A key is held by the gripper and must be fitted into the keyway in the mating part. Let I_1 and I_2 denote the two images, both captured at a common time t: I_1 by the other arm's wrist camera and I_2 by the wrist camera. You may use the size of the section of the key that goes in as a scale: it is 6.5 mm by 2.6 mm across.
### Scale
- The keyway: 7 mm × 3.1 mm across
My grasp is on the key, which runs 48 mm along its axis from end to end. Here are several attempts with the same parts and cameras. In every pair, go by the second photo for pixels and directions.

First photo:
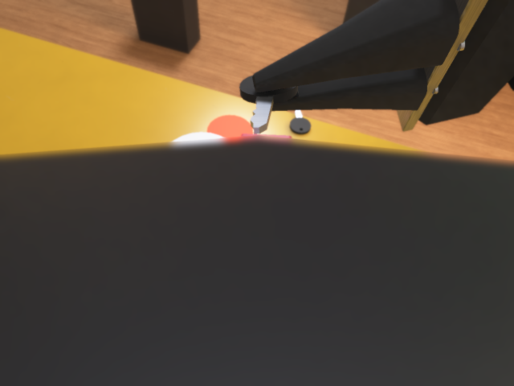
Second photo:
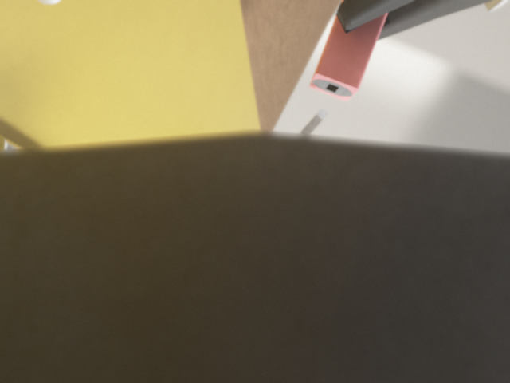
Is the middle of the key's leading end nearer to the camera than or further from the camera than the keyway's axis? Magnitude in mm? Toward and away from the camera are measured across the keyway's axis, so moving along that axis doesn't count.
5 mm further
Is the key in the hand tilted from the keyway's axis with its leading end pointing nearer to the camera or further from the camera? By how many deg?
0 deg
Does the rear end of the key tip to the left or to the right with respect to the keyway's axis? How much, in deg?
21 deg left
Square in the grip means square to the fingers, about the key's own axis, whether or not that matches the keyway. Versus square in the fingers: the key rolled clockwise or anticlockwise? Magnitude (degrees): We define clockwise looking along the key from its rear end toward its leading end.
2 deg anticlockwise
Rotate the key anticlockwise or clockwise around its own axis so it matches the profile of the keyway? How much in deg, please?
1 deg anticlockwise
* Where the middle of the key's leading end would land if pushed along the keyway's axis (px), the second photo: (331, 92)
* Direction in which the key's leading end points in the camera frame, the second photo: [0.66, -0.75, -0.08]

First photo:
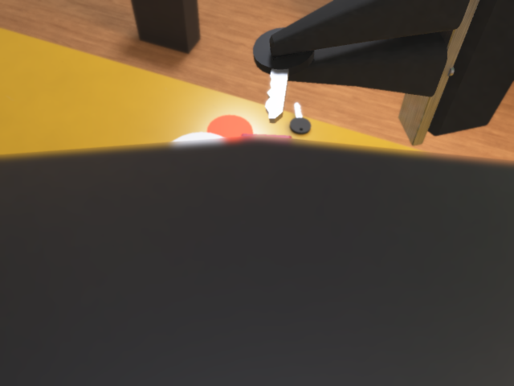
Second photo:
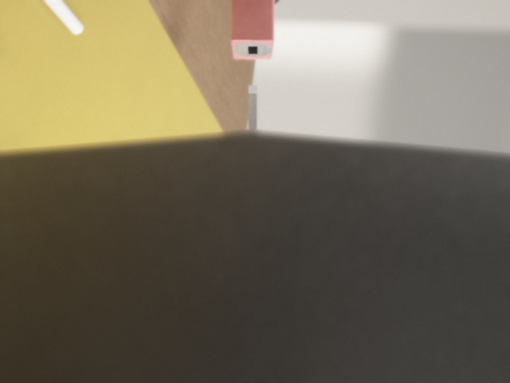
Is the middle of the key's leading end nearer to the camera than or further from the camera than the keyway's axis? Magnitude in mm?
0 mm
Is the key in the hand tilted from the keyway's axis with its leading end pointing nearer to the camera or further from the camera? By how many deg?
0 deg
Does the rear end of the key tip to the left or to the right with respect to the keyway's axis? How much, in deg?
0 deg
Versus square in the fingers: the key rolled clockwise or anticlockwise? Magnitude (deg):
0 deg
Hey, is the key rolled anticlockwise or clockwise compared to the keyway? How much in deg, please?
0 deg
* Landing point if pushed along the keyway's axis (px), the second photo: (252, 50)
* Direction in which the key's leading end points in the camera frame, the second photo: [0.00, -1.00, 0.00]
